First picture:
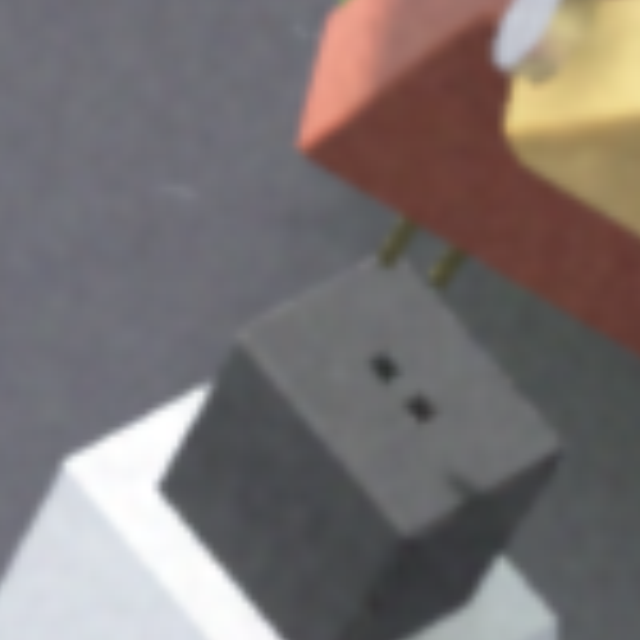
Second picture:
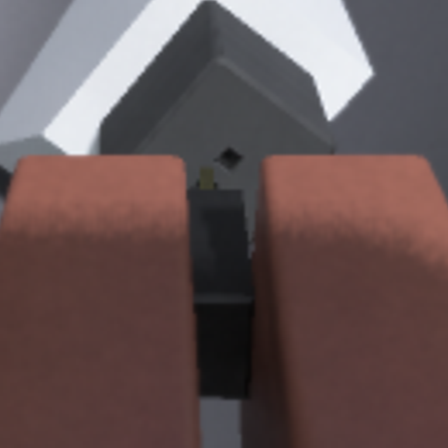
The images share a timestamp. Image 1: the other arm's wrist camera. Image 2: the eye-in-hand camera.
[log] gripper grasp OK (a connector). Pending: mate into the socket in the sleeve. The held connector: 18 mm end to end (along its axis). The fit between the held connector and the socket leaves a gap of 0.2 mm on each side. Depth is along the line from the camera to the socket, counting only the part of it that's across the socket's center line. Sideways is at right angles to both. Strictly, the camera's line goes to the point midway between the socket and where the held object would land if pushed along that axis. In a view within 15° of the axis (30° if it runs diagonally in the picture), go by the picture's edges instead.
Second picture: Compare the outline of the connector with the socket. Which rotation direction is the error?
Counterclockwise
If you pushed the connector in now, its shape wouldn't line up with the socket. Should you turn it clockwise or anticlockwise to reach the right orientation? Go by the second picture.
Turn it clockwise.
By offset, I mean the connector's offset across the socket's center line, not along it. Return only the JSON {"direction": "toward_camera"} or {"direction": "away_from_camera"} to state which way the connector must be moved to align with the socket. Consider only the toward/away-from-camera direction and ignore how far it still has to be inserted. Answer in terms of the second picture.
{"direction": "away_from_camera"}
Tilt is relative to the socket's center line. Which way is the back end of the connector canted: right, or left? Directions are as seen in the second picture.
It's canted left.
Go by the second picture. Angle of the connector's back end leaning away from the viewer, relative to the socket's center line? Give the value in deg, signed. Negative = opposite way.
1
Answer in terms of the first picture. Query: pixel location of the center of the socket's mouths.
(405, 387)
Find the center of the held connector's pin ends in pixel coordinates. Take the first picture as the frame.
(411, 271)
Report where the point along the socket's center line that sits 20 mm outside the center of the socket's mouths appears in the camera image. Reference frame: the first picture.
(560, 128)
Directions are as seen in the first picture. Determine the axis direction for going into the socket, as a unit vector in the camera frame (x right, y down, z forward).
[-0.32, 0.61, 0.72]
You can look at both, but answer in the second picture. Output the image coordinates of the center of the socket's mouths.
(216, 174)
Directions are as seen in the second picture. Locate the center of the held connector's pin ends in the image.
(205, 192)
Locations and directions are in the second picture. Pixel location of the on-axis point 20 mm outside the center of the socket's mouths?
(239, 319)
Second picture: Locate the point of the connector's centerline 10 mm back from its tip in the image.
(211, 271)
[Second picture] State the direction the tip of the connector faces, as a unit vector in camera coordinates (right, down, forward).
[0.02, -0.48, 0.88]
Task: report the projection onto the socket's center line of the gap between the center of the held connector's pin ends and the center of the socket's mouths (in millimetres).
9
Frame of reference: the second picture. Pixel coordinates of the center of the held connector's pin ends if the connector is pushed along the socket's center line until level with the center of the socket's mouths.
(197, 134)
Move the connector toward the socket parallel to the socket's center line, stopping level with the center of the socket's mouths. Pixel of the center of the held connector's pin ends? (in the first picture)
(342, 388)
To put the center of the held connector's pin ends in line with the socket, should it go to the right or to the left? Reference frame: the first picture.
right
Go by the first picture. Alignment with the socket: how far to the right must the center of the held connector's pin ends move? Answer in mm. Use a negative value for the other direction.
2
